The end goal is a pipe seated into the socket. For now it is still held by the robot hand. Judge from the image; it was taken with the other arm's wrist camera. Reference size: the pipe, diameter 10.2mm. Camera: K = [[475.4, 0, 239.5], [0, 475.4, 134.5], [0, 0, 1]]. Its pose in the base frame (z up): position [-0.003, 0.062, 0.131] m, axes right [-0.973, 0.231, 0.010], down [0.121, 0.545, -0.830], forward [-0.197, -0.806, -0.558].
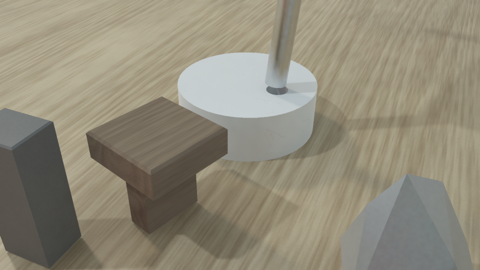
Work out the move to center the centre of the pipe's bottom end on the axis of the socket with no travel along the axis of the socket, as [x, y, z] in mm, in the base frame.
[-0.7, 0.7, 0.0]

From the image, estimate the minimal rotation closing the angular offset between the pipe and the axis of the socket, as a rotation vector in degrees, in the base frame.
[1, 5, 0]

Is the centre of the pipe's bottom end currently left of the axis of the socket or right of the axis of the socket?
Left

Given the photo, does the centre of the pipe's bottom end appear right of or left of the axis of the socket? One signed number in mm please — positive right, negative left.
-0.9

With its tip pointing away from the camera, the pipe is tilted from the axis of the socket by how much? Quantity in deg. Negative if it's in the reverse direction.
-1

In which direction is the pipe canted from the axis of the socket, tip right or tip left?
Left

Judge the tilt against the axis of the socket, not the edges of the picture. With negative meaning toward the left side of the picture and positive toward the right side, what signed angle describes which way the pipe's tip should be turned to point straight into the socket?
+6°

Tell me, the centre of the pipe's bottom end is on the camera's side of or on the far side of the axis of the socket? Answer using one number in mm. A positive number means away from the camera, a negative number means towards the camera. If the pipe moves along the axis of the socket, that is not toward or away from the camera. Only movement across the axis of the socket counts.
+0.4

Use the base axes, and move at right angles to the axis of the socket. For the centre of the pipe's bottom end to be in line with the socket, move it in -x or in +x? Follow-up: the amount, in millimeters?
-x, 0.7 mm
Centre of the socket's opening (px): (277, 89)
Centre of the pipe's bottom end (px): (275, 82)
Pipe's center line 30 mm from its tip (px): (285, 21)
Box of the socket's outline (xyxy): [266, 84, 288, 95]
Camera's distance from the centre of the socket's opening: 22.6 cm
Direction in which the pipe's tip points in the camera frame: [-0.11, 0.83, 0.55]
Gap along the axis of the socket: 3.3 mm
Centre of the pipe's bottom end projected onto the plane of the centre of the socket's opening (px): (275, 89)
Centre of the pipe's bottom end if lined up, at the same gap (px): (277, 83)
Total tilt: 6 degrees
